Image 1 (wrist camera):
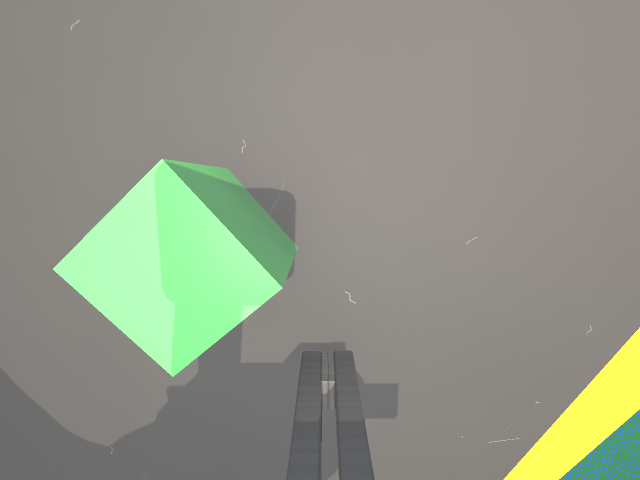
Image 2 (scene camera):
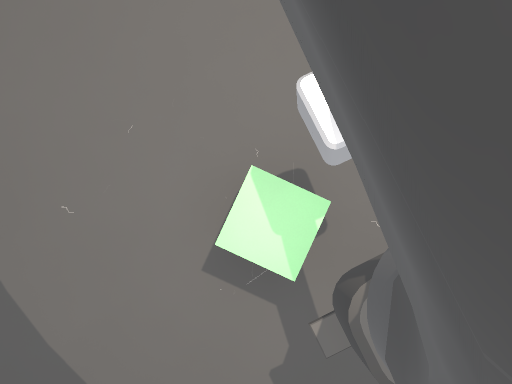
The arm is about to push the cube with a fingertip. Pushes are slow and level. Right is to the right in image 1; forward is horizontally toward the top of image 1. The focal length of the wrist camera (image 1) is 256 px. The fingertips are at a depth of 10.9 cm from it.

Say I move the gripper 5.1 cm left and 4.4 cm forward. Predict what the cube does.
It slides, and turns clockwise by about 45° (seen from above).
